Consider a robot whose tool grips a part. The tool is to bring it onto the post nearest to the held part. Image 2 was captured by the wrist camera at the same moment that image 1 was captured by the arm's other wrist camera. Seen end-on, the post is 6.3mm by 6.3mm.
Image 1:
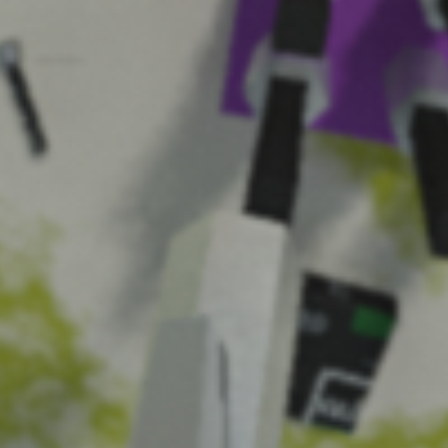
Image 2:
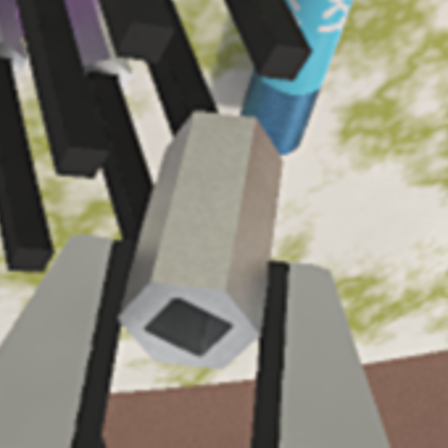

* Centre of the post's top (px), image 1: [269, 203]
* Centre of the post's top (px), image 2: [144, 43]

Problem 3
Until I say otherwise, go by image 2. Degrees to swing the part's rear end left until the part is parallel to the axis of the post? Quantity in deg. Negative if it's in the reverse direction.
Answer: -21

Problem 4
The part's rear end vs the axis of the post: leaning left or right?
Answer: Left
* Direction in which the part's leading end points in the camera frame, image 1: [0.15, -0.87, 0.47]
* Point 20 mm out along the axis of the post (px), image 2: [185, 155]
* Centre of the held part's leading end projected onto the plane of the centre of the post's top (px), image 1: [254, 173]
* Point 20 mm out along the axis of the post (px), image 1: [258, 276]
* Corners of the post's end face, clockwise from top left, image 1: [248, 175], [299, 184], [290, 230], [240, 221]
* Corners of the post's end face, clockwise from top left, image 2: [132, 21], [175, 29], [157, 63], [114, 57]
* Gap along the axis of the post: 21.6 mm
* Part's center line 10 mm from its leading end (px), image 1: [224, 330]

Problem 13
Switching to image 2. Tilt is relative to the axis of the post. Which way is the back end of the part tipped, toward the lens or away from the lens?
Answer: Toward the lens

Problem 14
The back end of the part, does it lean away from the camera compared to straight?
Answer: No
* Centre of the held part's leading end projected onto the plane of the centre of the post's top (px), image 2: [175, 33]
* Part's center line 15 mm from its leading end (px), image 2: [206, 240]

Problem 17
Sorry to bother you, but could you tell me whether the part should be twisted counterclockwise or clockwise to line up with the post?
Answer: Counterclockwise

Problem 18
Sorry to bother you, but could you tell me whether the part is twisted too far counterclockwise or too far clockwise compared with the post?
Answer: Clockwise
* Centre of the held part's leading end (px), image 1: [238, 249]
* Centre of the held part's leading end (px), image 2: [224, 153]
